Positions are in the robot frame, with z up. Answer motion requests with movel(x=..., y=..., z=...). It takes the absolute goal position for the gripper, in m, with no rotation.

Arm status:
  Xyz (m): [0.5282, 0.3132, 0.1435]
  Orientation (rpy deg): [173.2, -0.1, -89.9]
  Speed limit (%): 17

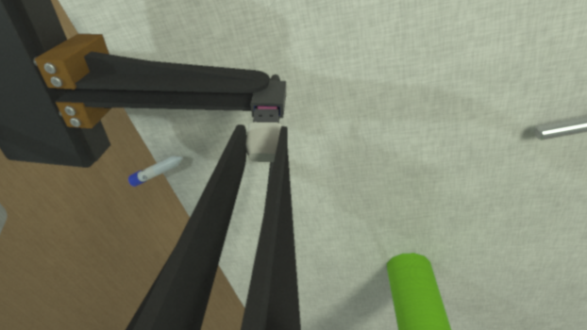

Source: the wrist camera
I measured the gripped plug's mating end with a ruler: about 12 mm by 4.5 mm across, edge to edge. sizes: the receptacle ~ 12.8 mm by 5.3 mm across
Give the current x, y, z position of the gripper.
[0.5282, 0.3132, 0.1435]
